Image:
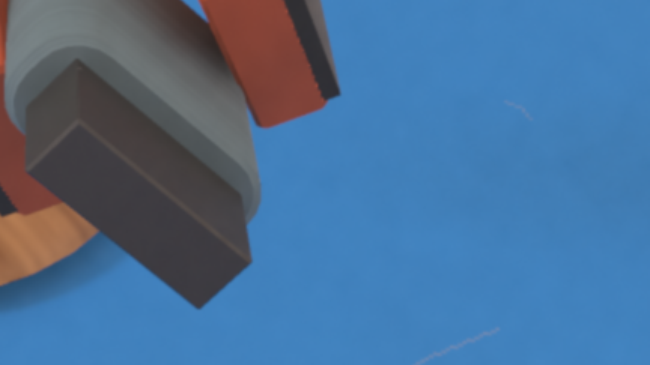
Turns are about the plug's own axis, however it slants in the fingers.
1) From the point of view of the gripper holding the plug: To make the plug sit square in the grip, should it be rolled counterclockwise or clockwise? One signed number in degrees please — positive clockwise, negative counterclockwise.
-26

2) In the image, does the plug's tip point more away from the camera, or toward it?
toward

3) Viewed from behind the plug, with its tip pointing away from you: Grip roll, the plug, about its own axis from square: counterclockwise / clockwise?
clockwise
